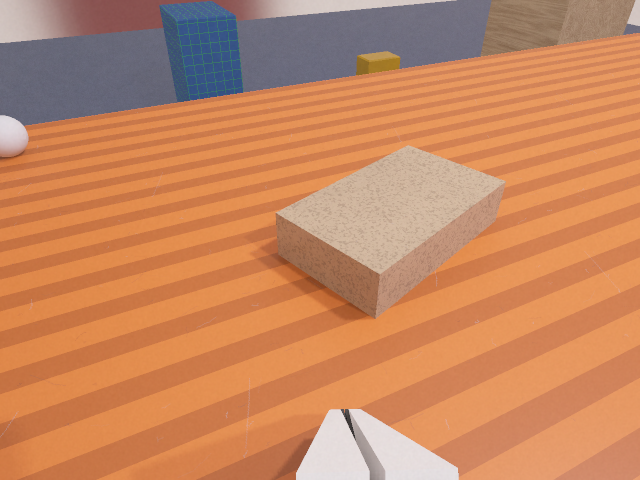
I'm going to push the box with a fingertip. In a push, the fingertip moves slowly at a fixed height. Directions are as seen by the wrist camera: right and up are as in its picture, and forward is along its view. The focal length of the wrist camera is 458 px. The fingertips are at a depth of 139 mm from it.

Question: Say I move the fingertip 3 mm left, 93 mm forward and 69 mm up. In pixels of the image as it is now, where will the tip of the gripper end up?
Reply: (329, 213)

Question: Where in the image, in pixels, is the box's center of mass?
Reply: (394, 217)

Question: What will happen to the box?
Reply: It slides, and turns clockwise by about 30° (seen from above).
